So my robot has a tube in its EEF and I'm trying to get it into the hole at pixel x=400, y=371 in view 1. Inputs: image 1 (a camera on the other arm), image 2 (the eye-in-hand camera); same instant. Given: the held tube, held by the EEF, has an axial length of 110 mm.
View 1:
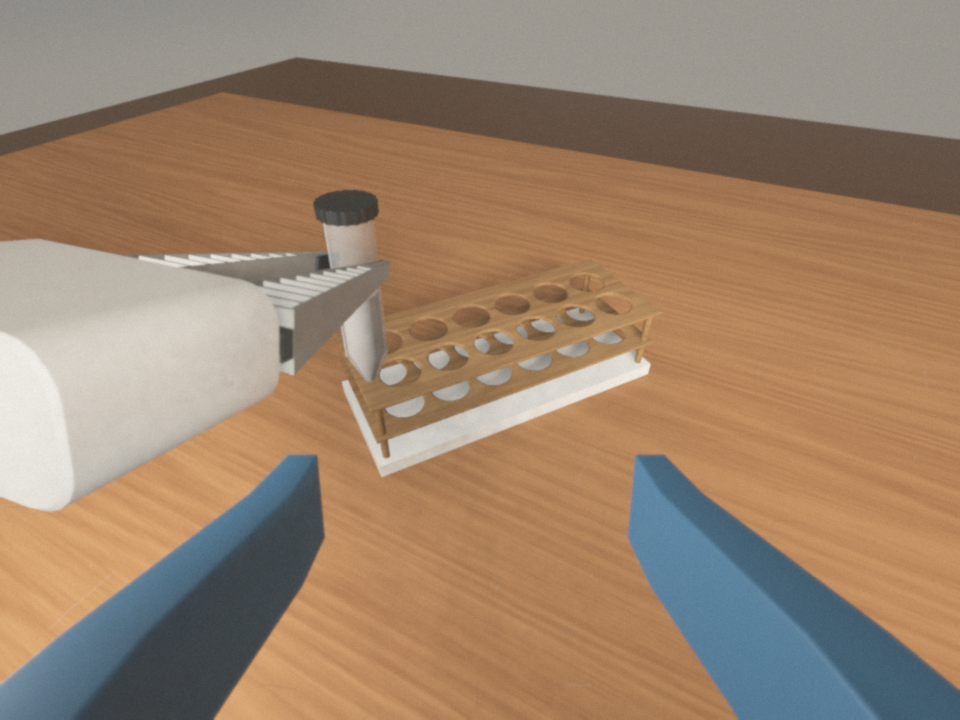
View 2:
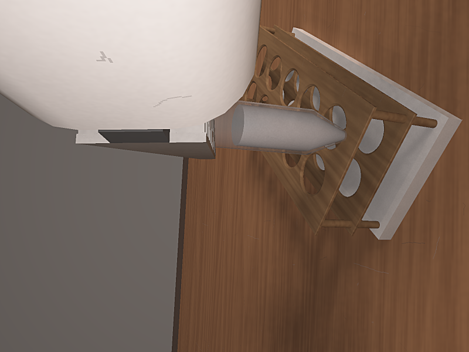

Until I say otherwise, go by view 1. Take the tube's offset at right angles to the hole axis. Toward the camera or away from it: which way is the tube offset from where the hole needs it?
Toward
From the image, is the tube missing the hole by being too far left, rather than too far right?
Yes
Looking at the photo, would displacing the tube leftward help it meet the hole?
No
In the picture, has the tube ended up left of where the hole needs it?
Yes
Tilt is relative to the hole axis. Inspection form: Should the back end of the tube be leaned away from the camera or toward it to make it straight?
The back end should be leaned 3° toward the camera.
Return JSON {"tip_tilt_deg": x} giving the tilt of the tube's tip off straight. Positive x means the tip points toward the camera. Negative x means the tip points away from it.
{"tip_tilt_deg": 3}
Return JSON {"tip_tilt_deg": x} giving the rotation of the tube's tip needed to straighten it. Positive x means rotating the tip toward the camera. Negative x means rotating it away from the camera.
{"tip_tilt_deg": -3}
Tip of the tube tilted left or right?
Left
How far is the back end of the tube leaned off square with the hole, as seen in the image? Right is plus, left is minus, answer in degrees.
2°
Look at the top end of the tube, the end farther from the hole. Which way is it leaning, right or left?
Right
